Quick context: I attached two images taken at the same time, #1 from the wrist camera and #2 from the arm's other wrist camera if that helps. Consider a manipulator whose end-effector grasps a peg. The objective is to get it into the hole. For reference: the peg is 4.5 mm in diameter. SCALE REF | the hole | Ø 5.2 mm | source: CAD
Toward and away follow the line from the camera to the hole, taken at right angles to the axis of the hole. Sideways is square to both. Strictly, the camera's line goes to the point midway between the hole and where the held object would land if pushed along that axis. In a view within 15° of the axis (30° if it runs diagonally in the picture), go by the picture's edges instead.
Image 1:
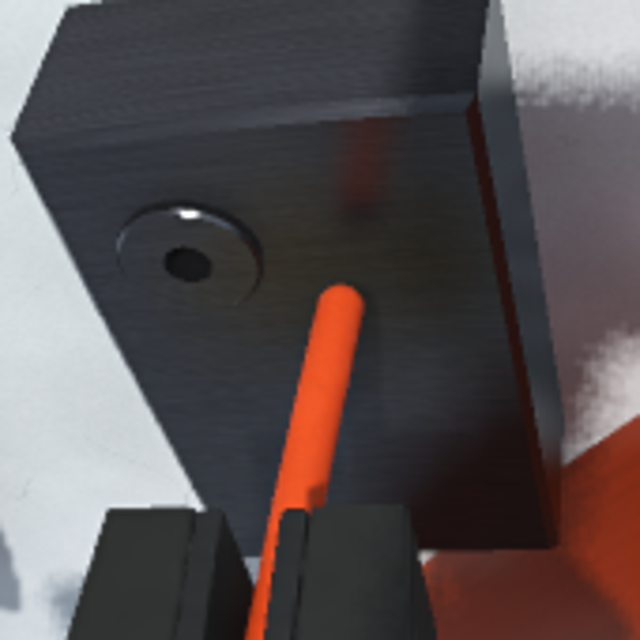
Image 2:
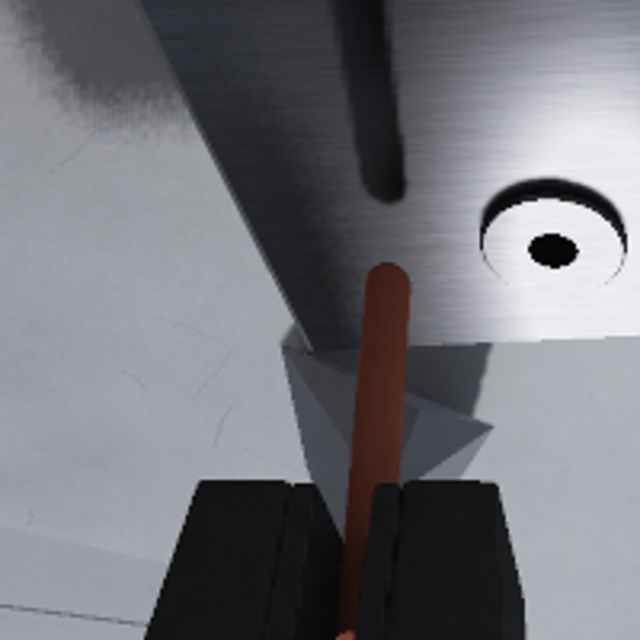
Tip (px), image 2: (389, 268)

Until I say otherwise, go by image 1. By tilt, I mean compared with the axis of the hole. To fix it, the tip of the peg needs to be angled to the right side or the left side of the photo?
It needs to be angled to the left side.

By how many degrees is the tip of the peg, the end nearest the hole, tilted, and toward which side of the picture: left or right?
2° to the right
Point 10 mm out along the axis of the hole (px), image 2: (549, 326)
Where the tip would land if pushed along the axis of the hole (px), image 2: (392, 245)
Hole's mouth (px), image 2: (553, 251)
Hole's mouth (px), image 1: (187, 265)
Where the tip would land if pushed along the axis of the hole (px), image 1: (348, 267)

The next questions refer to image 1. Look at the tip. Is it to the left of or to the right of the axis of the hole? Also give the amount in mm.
Right, 15.9 mm

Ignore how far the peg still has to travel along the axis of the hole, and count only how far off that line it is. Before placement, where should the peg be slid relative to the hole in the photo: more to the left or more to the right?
It should be slid more to the left.
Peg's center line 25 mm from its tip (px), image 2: (374, 473)
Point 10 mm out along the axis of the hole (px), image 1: (168, 341)
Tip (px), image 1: (344, 290)

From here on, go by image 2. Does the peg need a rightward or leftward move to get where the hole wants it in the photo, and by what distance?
Rightward, 16.3 mm

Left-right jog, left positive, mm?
-16.3 mm
